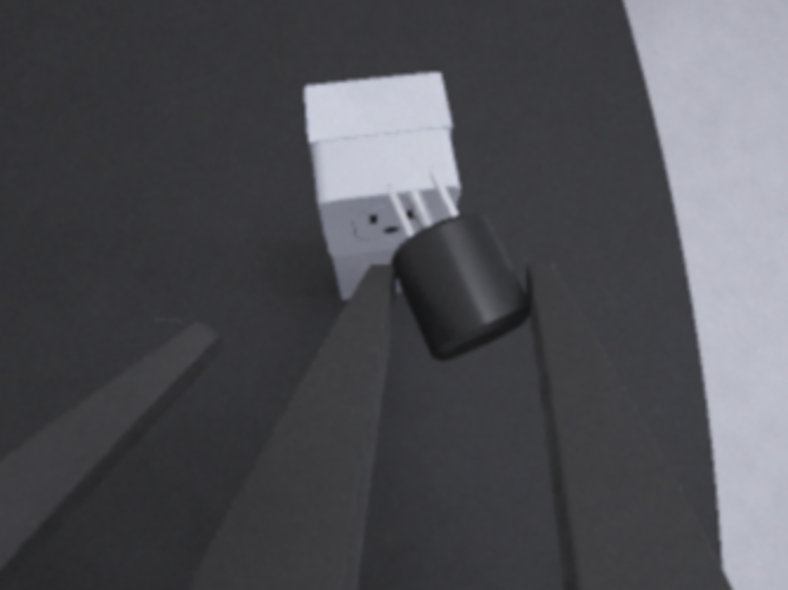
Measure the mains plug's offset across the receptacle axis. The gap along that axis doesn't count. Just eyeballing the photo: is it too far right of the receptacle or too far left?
It's too far right.

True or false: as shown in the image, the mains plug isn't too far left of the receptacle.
True

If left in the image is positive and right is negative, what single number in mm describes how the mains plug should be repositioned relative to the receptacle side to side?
+8 mm

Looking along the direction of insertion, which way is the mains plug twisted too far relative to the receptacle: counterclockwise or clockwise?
counterclockwise

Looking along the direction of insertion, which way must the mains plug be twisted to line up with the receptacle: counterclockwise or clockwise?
clockwise

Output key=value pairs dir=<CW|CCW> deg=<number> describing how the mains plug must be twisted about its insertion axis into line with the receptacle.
dir=CW deg=7

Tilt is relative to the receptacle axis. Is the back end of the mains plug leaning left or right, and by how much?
Right, 14°

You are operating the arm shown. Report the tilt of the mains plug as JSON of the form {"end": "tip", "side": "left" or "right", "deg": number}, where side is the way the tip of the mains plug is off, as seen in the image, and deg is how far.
{"end": "tip", "side": "left", "deg": 14}

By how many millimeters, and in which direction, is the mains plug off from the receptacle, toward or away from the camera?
40 mm toward the camera

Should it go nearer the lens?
No

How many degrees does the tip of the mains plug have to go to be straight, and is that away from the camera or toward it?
5°, away from the camera

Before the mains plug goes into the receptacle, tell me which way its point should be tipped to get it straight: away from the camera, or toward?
Away

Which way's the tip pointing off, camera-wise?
Toward the camera.
